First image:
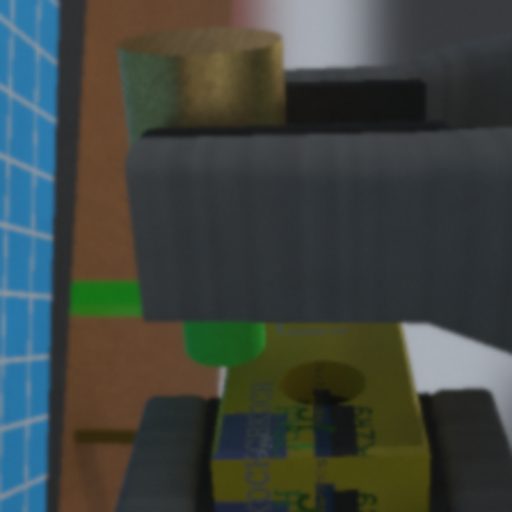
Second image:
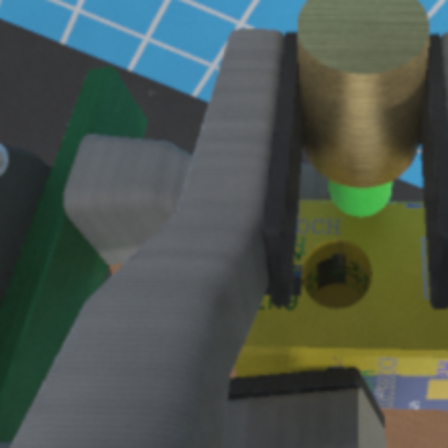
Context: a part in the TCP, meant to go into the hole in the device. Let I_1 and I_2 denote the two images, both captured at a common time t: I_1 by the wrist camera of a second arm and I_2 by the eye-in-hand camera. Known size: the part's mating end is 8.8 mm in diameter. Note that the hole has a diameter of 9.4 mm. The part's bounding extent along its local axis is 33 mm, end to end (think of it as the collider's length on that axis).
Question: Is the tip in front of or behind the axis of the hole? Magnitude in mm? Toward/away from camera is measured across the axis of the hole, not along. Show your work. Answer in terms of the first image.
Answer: The first image: tip at (225, 348), hole at (322, 382)
The second image: tip at (360, 189), hole at (337, 273)
Let g be the gap along the axis, d the offset away from the first image's camera, and s the offset to the right in the first image
s ≈ -10.4 mm
In the first image it looks 4.0 mm out along the axis: 0.85 g + 0.52 d + 0.03 s = 4.0
In the second image it looks 3.5 mm across the axis (right is positive): 1.0 d + 0.01 s = 3.5
Solving: g = 2.9 mm, d = 3.6 mm
Answer: 3.6 mm behind
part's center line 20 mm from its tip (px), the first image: (211, 173)
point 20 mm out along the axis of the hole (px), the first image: (318, 208)
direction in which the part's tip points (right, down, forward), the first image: [0.03, 0.91, 0.42]
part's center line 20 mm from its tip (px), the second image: (361, 96)
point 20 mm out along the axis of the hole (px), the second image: (335, 185)
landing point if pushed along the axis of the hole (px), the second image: (360, 201)
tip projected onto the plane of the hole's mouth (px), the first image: (227, 370)
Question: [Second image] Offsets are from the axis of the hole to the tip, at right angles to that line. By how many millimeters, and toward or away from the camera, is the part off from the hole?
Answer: 10.5 mm away from the camera.
